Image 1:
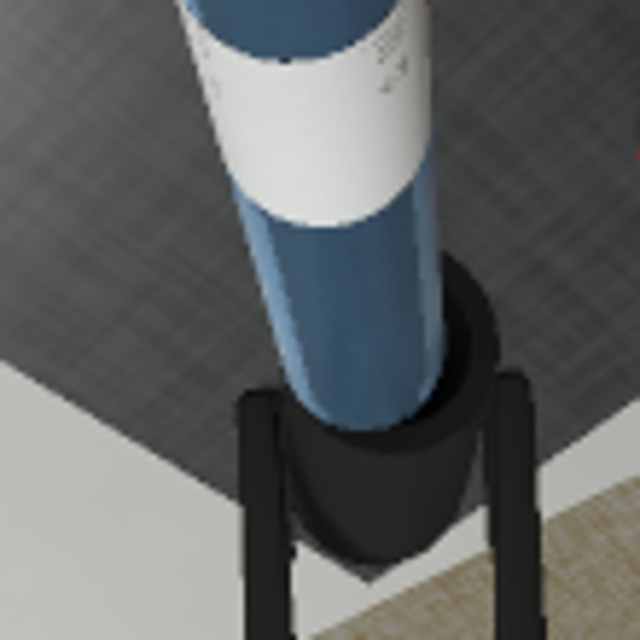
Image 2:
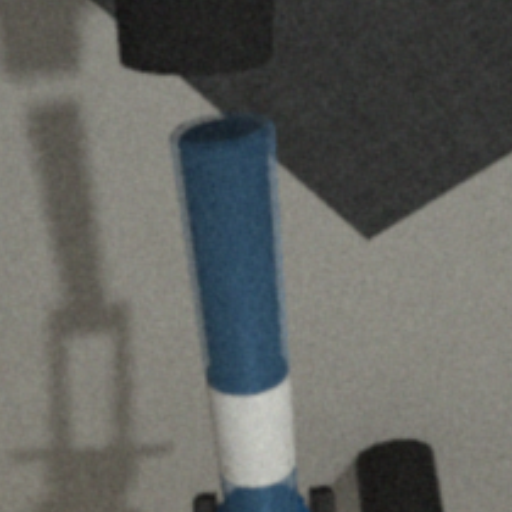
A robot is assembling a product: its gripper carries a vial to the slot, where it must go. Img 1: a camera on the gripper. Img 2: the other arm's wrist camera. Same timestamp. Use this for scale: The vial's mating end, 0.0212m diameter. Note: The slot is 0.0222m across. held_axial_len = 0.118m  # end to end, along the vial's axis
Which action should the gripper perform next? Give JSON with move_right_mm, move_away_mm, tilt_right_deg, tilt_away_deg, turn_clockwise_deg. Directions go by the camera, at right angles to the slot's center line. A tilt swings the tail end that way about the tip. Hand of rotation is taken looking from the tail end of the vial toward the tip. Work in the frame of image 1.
{"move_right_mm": 3.6, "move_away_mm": 5.5, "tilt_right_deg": 6, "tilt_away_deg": 0, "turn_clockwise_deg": 0}
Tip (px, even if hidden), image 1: (363, 351)
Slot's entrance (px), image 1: (391, 345)
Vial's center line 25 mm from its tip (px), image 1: (349, 267)
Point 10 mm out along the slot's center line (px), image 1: (394, 316)
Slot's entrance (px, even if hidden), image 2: (196, 58)
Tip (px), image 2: (220, 126)
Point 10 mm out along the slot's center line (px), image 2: (197, 113)
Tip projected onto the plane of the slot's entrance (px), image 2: (219, 63)
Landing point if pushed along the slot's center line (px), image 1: (361, 383)
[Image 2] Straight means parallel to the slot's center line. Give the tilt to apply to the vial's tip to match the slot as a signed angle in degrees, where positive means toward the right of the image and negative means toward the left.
+5°
